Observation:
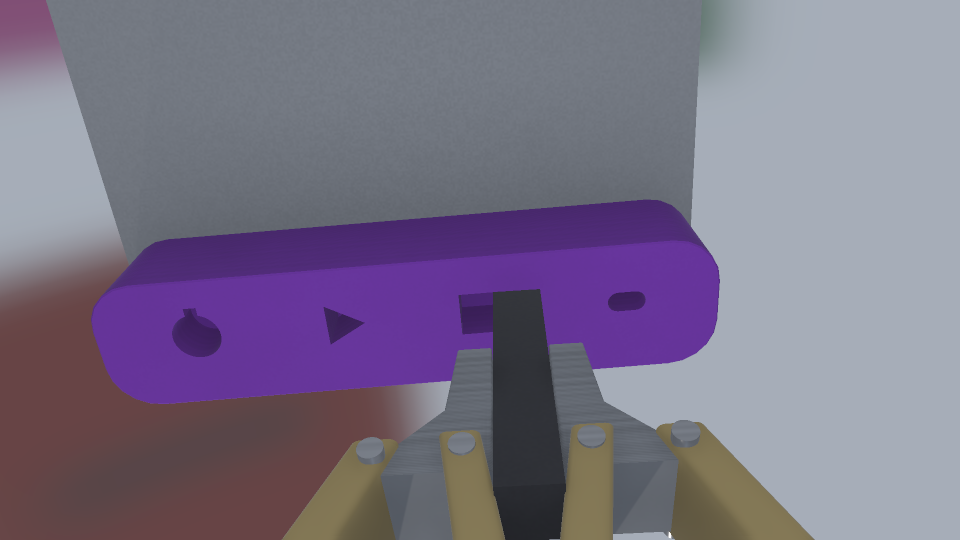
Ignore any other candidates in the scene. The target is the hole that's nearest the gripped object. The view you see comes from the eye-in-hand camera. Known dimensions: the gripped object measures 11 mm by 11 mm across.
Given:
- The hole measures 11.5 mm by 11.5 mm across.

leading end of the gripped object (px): (517, 311)
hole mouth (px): (483, 313)
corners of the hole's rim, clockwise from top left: (458, 295), (504, 291), (507, 330), (462, 334)
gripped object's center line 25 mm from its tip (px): (521, 368)
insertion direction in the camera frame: [-0.03, -0.44, 0.90]
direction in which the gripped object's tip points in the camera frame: [0.02, -0.41, 0.91]
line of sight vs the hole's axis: 29°
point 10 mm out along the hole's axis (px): (484, 333)
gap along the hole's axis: 12.1 mm
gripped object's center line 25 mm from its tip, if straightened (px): (526, 370)
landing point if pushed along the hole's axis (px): (514, 287)
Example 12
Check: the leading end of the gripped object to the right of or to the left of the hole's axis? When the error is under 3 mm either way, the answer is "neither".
right
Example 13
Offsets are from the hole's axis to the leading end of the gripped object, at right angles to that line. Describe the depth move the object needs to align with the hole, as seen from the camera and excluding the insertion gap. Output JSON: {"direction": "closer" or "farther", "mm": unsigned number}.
{"direction": "farther", "mm": 6.2}
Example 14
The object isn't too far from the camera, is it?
No, it isn't.
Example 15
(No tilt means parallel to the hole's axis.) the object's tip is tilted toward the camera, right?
no
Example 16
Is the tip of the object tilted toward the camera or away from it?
away
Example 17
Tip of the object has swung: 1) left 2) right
2
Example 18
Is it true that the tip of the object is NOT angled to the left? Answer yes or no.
yes
